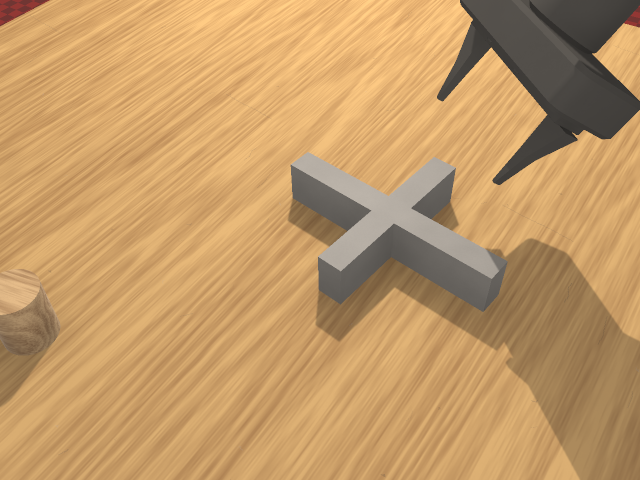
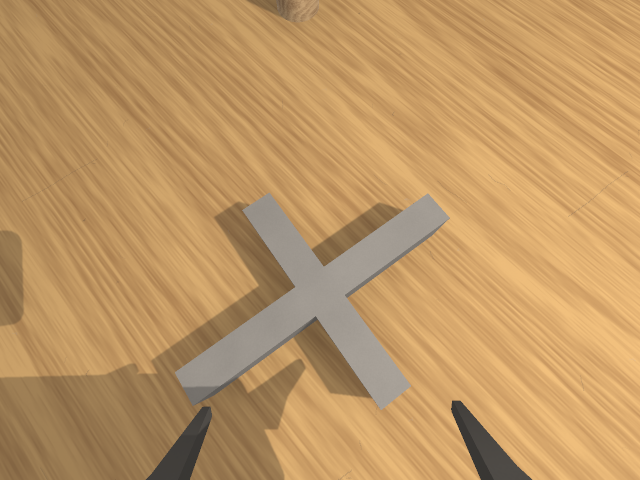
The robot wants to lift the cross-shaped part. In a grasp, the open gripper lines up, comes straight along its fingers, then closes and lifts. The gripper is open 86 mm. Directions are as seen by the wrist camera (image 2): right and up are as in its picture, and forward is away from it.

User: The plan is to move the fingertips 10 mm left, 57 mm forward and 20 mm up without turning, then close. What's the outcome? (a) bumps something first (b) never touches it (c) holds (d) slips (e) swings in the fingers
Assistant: d

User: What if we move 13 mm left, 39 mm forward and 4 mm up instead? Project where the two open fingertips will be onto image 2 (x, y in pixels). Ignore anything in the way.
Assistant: (211, 360) and (392, 355)

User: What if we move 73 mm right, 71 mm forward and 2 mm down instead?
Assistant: (378, 351) and (530, 347)
